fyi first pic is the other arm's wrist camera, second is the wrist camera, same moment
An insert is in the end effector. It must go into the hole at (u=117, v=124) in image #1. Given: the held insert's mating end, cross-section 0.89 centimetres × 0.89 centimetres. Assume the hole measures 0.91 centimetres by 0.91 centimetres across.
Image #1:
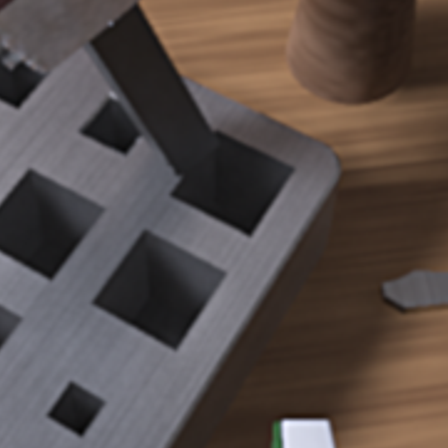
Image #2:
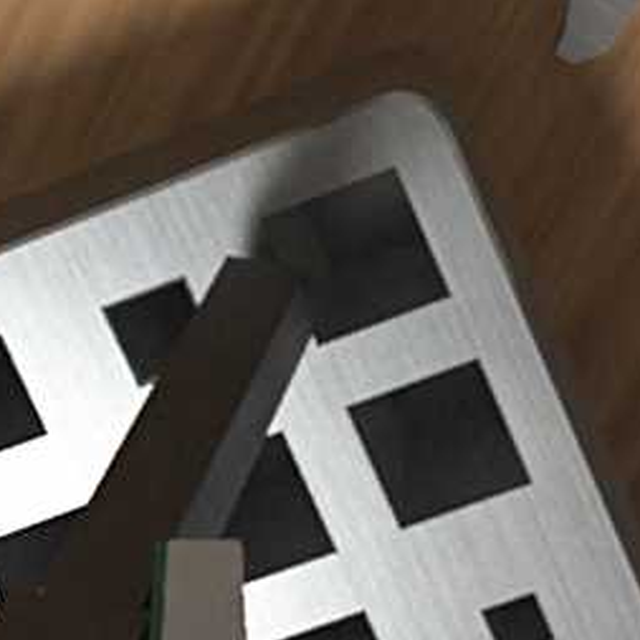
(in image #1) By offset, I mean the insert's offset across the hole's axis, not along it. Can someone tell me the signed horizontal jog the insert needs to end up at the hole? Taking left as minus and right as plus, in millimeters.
-11.0 mm
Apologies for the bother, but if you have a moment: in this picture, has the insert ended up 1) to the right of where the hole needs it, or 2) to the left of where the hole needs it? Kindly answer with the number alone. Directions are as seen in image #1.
1
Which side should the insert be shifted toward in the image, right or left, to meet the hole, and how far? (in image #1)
Left, 11.0 mm
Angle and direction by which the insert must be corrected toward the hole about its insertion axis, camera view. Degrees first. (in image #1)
24° counterclockwise
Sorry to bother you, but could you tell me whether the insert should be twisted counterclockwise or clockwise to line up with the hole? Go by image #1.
Counterclockwise
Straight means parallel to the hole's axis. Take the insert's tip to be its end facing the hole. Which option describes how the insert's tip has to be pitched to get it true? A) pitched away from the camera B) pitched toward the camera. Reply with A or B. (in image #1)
A
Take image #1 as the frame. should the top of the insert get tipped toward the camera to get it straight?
yes
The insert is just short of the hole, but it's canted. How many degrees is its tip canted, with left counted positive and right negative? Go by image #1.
-19°
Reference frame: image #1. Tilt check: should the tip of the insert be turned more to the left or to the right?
left
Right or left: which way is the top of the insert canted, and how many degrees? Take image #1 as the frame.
Left, 19 degrees
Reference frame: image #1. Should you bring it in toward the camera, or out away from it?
Out away from it
